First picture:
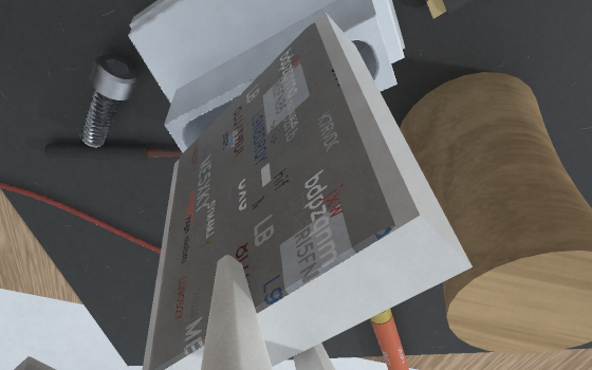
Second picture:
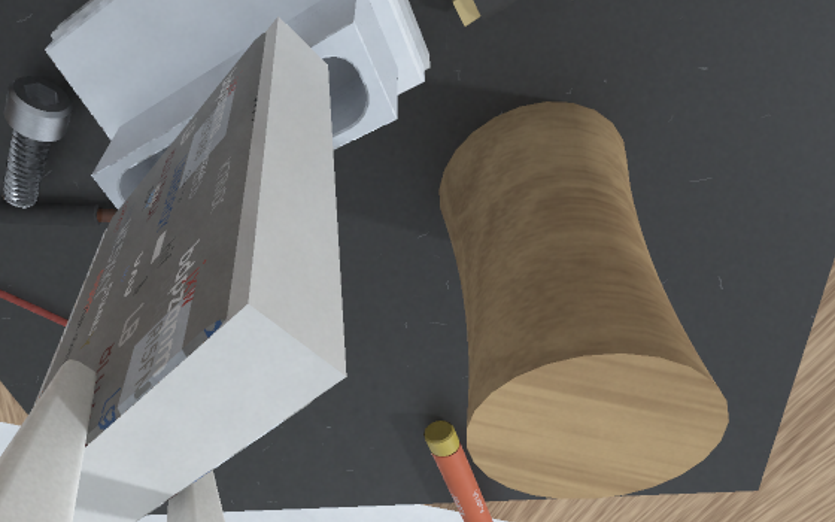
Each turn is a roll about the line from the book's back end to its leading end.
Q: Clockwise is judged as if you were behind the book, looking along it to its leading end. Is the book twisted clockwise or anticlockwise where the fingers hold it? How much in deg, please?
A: 3° anticlockwise

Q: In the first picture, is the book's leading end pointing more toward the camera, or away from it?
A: away

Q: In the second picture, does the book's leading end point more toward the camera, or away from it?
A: away
